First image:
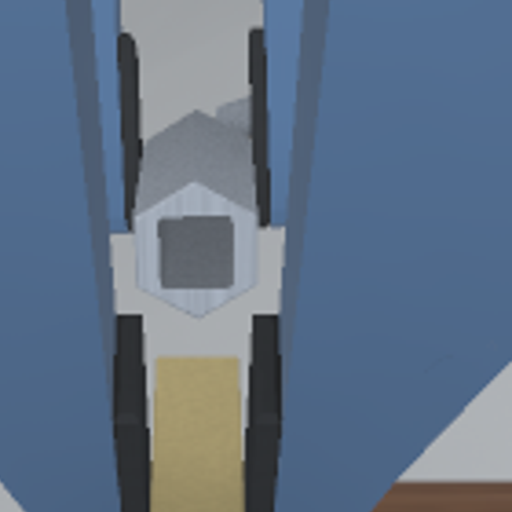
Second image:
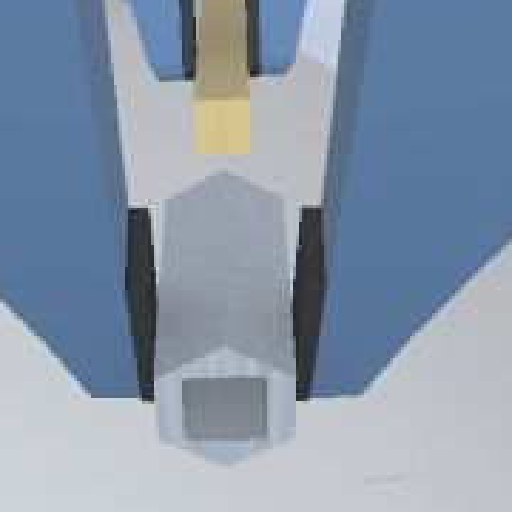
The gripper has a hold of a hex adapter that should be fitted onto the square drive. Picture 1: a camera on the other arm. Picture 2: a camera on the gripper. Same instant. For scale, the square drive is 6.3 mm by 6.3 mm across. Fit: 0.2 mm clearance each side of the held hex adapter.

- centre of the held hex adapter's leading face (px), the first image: [196, 253]
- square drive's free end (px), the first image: [197, 391]
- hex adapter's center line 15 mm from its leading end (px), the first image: [197, 203]
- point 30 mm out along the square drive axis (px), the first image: [197, 211]
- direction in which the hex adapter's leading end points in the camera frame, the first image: [-0.01, 0.52, -0.85]
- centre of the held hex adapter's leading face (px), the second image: [224, 226]
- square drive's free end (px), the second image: [223, 127]
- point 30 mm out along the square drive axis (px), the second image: [223, 236]
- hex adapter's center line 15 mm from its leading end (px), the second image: [225, 322]
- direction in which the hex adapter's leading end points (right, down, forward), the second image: [0.03, -0.68, 0.73]
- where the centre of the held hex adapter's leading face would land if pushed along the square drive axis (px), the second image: [224, 139]
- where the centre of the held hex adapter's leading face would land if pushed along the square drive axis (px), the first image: [196, 406]
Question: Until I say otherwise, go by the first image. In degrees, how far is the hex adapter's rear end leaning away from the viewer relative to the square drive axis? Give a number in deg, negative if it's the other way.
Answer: 10
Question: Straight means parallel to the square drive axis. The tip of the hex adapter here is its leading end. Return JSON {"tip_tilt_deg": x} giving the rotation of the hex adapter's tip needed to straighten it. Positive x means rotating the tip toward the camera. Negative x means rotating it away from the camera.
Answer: {"tip_tilt_deg": -10}
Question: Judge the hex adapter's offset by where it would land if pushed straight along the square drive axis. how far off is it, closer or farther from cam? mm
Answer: farther, 1.4 mm
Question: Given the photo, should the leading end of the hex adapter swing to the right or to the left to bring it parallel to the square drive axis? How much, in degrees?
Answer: 0°
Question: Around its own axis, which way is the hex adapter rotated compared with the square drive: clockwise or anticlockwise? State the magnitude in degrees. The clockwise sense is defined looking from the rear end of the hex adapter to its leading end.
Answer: 2° clockwise
